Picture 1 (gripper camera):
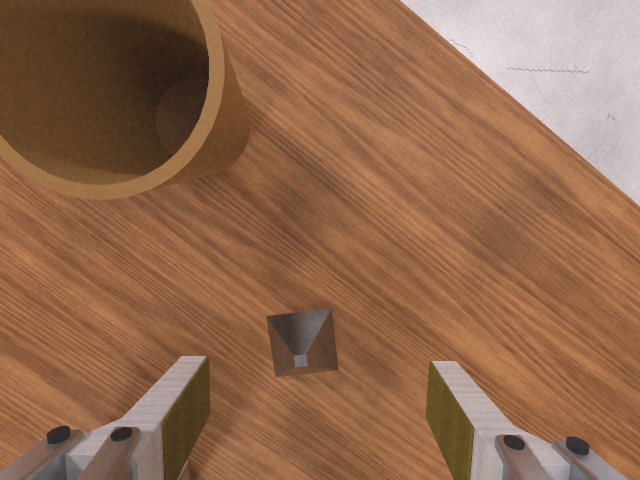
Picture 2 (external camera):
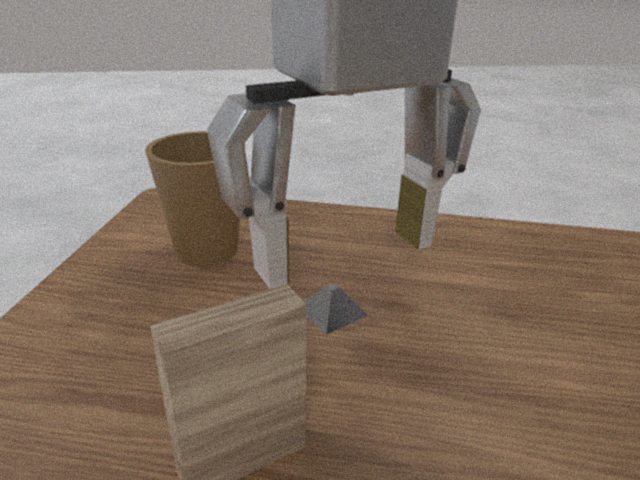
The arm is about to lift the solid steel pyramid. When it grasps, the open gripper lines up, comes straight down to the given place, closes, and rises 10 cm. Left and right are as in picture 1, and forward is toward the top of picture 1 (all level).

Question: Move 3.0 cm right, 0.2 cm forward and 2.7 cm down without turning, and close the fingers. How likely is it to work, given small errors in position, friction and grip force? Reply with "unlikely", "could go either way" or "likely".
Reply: unlikely
